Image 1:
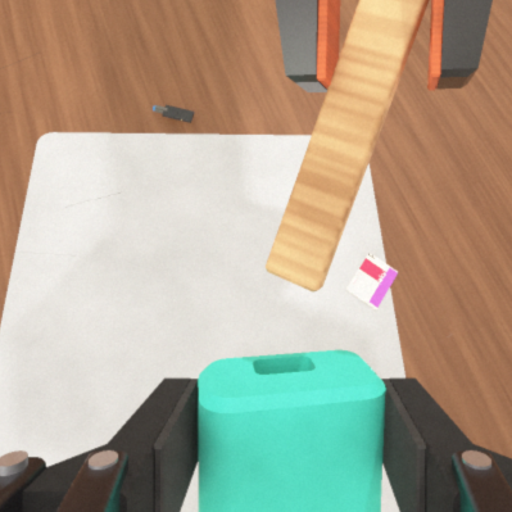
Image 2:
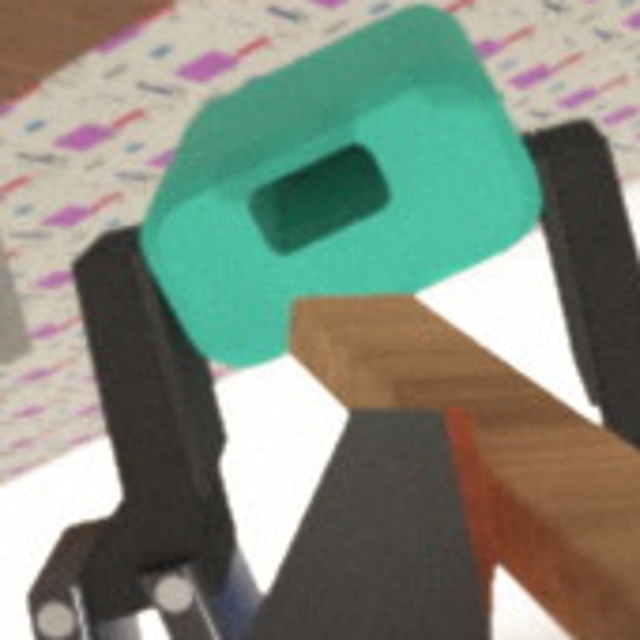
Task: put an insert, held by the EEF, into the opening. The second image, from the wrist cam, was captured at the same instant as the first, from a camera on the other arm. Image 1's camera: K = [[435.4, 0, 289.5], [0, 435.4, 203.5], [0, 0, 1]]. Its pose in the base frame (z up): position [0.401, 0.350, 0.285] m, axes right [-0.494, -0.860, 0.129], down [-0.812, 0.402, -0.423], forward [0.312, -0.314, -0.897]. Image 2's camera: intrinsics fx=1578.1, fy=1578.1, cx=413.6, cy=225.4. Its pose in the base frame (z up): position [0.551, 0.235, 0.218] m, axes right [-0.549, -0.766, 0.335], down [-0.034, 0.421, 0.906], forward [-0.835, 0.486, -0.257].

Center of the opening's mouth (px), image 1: (283, 365)
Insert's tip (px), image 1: (292, 280)
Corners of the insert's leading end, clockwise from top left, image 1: (266, 271), (273, 268), (318, 288), (313, 292)
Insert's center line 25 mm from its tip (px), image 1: (328, 182)
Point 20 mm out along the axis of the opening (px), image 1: (285, 290)
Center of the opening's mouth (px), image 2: (319, 199)
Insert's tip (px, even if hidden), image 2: (352, 325)
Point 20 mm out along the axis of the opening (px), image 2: (316, 246)
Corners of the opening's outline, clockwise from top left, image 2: (240, 196), (364, 136), (398, 203), (275, 261)
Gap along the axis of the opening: 24.9 mm
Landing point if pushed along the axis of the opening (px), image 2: (351, 257)
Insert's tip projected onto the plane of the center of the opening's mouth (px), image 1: (290, 379)
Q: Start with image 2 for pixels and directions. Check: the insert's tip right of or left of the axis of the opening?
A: Right
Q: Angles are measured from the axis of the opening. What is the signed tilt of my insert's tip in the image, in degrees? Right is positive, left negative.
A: -18°
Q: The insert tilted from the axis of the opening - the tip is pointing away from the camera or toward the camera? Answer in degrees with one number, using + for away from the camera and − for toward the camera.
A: 3
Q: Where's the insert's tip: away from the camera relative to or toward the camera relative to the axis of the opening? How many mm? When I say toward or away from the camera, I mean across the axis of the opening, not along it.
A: 6.9 mm away
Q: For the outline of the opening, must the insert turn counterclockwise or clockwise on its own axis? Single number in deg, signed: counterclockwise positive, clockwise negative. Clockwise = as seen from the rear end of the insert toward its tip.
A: 31
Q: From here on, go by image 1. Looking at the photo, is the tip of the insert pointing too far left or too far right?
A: It's pointing too far left.
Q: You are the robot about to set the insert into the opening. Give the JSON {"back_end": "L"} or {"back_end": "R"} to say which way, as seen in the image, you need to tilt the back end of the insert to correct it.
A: {"back_end": "L"}
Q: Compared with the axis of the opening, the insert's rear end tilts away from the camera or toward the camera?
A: Toward
